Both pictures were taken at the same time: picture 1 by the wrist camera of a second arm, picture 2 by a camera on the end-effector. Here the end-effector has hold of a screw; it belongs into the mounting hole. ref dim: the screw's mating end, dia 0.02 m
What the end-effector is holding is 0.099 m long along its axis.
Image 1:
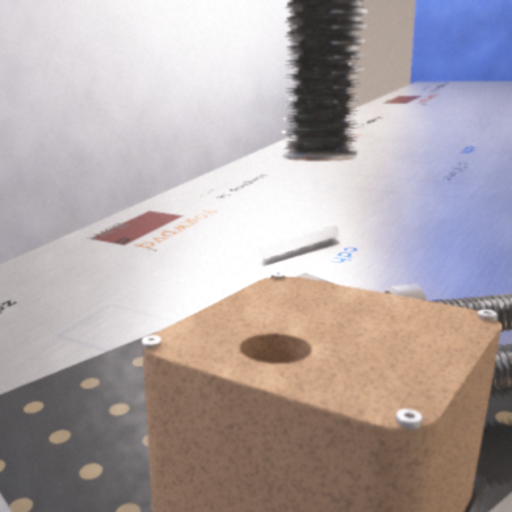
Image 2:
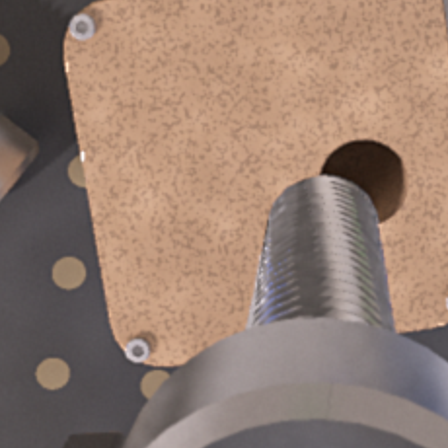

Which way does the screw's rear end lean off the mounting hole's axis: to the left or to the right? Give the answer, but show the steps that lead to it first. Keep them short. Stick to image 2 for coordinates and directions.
Tip at [322, 228]
50 mm back along its center line: [320, 352]
If it were straight, that would be at [331, 338]
The difference has a component of 12.0 px to the left
At about 7.91 px/mm, that's 12.0 / 7.91 = 1.5 mm
Its rear end leans asin(1.5 / 50) = 2° that way, so its tip points to the right
=> Left

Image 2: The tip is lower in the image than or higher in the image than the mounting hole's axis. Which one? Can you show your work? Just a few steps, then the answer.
Tip at [322, 228], mounting hole at [363, 183]
Gap along the axis ≈ 51.7 mm
Pushed straight in, it lands at [317, 163]
Its miss has a component of 19.7 px toward the top of the picture
Scale that way ≈ 4.36 px/mm
Offset = 19.7 / 4.36 = 4.5 mm
=> Higher

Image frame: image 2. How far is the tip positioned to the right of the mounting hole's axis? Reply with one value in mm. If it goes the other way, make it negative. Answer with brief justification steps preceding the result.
Tip at [322, 228], mounting hole at [363, 183]
Gap along the axis ≈ 51.7 mm
Pushed straight in, it lands at [317, 163]
Its miss has a component of 46.4 px to the left
Scale that way ≈ 4.44 px/mm
Offset = 46.4 / 4.44 = 10.5 mm
=> -10.5

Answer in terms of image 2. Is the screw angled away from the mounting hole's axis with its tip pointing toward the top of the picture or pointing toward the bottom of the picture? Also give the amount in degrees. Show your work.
Tip at [322, 228]
50 mm back along its center line: [320, 352]
If it were straight, that would be at [331, 338]
The difference has a component of 13.8 px toward the bottom of the picture
At about 7.6 px/mm, that's 13.8 / 7.6 = 1.8 mm
Its rear end leans asin(1.8 / 50) = 2° that way, so its tip points toward the top of the picture
=> Up, 2°
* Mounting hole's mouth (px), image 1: [275, 347]
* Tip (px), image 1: [319, 158]
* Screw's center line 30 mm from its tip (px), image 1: [324, 30]
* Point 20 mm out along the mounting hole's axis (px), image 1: [277, 280]
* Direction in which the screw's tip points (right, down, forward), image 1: [0.02, 0.94, 0.33]
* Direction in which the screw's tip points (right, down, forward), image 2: [0.00, -0.15, 0.99]
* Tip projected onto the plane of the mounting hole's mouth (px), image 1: [310, 340]
